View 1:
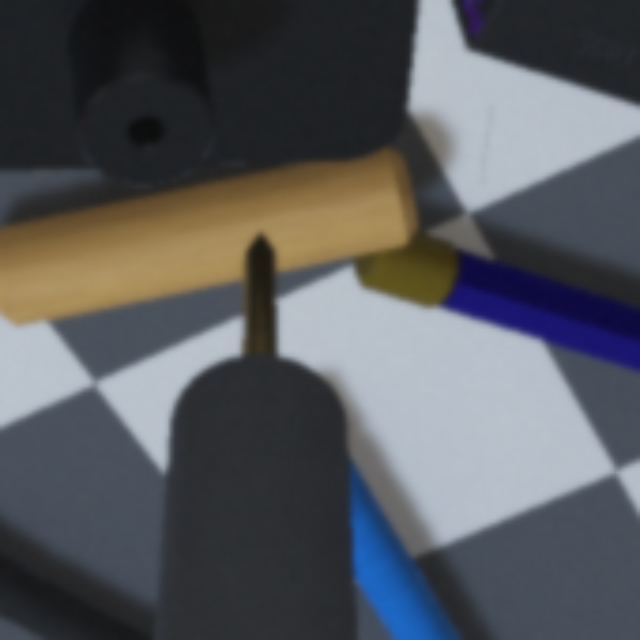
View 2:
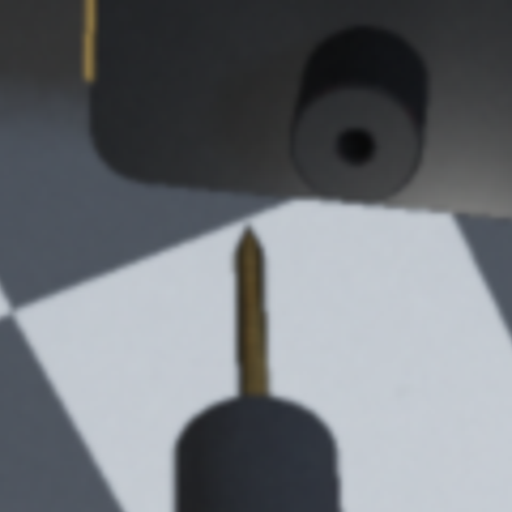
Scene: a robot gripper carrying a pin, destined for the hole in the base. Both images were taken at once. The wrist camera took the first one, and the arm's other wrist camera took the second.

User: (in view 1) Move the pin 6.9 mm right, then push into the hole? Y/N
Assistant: No. That move goes the wrong way. Swing the pin's rear end 6° right and 12° farther from the camera, pivoting on its leading end. Move the pin 6.9 mm left. Then push it straight in.
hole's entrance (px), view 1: [147, 133]
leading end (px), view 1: [260, 233]
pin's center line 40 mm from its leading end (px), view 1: [257, 569]
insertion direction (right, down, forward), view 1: [-0.12, -0.67, 0.73]
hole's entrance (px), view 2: [355, 146]
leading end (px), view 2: [248, 224]
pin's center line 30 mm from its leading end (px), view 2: [256, 503]
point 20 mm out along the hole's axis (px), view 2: [337, 261]
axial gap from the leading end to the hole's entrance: 13.5 mm
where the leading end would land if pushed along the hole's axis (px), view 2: [265, 149]
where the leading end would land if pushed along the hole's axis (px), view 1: [240, 120]
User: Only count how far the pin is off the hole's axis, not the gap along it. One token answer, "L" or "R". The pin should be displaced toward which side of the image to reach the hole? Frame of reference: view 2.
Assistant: R
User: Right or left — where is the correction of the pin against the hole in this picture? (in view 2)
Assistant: Right
